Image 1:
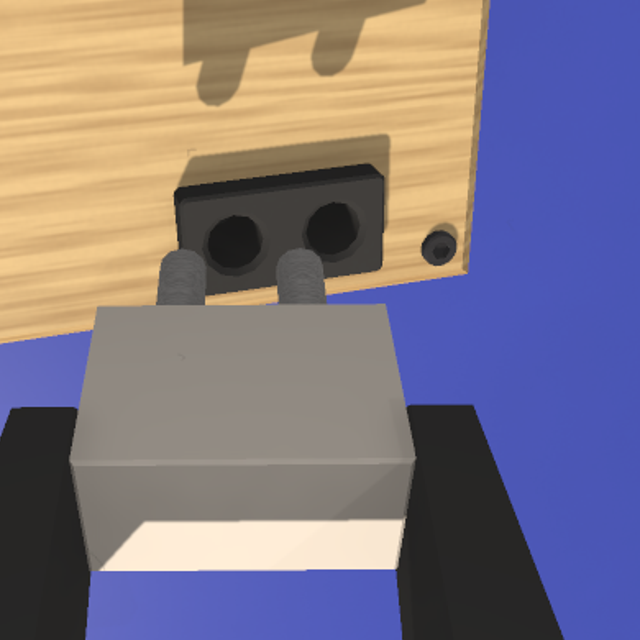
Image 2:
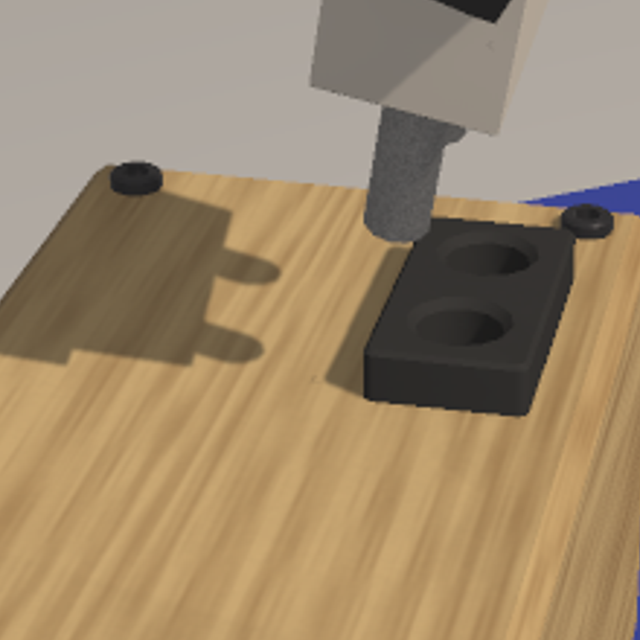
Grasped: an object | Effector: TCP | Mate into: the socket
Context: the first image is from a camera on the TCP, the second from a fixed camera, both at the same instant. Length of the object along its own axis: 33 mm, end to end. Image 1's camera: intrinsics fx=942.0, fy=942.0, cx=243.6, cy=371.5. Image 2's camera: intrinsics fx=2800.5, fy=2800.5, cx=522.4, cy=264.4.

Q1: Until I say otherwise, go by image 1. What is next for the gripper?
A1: Swing the object's tail end 12 degrees right and 11 degrees up in the image, pivoting on its tip. Shift the object 8.4 mm right and 2.7 mm down in the image. Then guide it straight in.
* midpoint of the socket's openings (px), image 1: [286, 237]
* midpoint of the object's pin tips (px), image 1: [241, 267]
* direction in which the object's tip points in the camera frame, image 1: [-0.01, -0.66, 0.75]
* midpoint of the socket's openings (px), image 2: [474, 286]
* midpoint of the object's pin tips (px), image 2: [416, 172]
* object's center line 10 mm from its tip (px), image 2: [436, 63]
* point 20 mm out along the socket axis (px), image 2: [479, 45]
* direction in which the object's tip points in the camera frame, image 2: [-0.17, 0.75, 0.64]
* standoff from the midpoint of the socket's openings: 13.0 mm
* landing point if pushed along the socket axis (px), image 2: [414, 330]
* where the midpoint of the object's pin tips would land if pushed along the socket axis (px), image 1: [216, 222]
